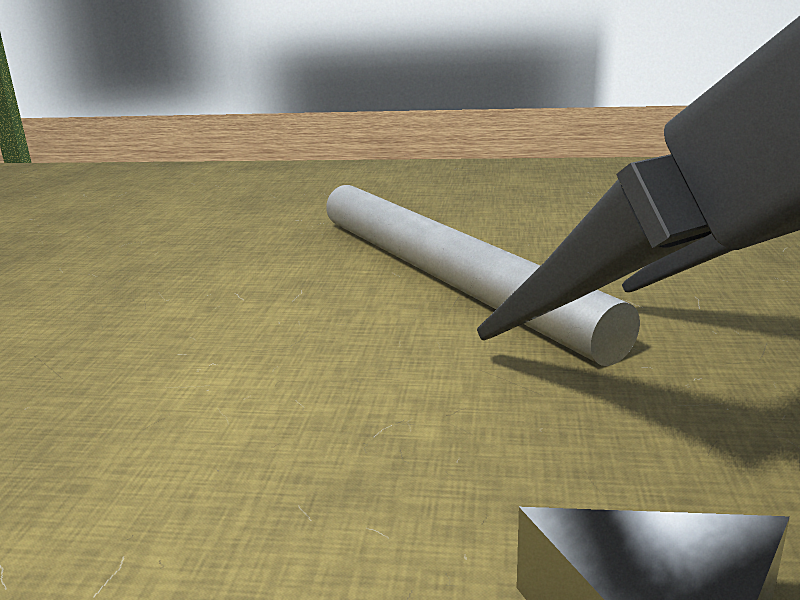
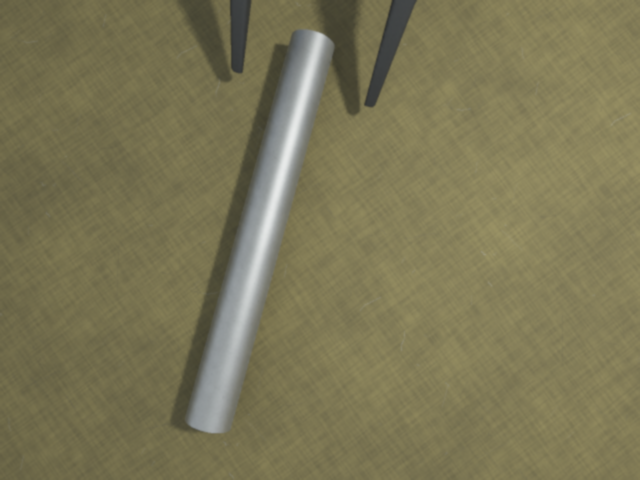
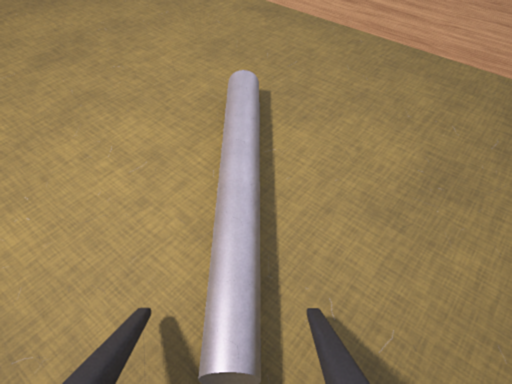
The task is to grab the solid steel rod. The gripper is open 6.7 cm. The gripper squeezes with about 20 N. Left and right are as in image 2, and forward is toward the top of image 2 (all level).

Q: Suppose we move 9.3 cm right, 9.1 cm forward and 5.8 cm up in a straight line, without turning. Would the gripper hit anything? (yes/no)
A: no
